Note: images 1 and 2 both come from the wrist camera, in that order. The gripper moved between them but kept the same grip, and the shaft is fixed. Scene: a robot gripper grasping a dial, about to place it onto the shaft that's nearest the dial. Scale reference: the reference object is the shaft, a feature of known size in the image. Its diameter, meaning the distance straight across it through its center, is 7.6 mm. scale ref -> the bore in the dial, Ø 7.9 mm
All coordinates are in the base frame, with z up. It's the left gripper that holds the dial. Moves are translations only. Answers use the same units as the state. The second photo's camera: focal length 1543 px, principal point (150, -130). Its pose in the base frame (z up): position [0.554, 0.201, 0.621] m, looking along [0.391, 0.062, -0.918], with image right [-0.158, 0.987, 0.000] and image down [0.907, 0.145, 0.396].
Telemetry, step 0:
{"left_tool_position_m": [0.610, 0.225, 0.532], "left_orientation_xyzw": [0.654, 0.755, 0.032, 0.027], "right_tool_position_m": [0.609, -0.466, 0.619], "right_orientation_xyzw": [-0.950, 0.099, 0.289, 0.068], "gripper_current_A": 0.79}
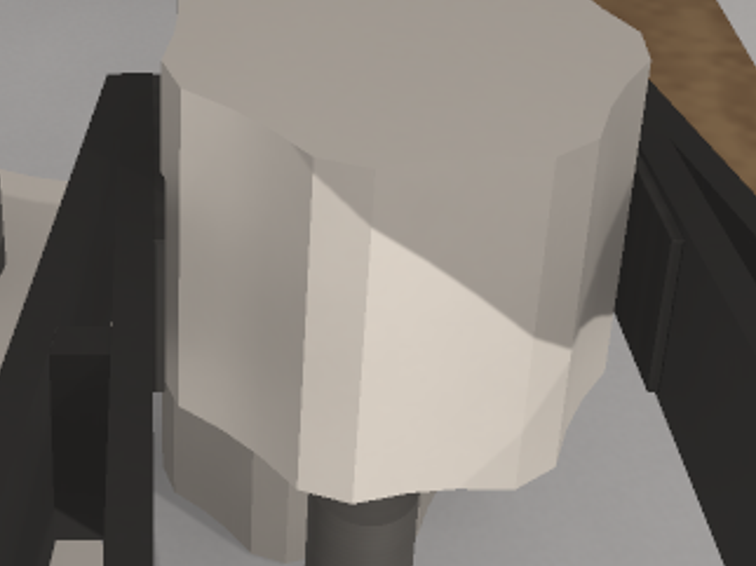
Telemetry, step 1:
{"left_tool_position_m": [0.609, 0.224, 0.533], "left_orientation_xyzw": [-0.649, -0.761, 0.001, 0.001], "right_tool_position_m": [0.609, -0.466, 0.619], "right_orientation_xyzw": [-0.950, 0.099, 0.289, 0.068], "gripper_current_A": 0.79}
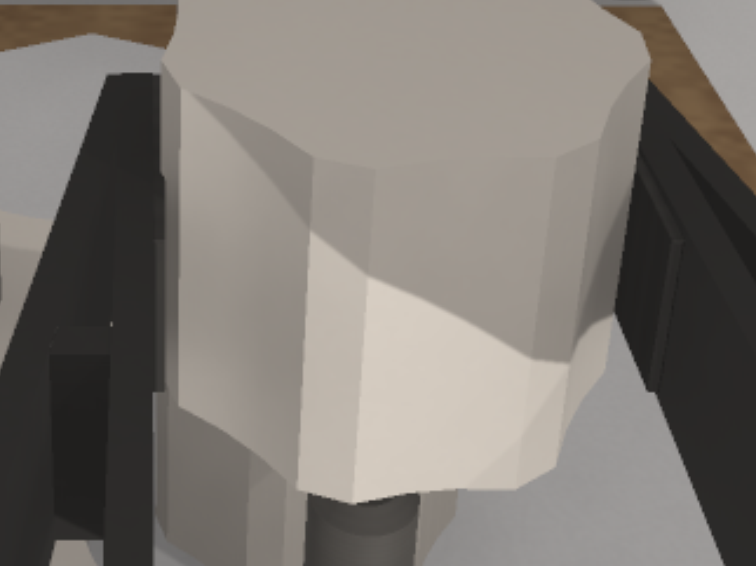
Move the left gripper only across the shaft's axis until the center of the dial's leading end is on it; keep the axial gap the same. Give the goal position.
[0.609, 0.224, 0.533]
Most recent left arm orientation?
[-0.649, -0.761, 0.001, 0.001]
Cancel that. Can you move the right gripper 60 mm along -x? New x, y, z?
[0.549, -0.466, 0.619]
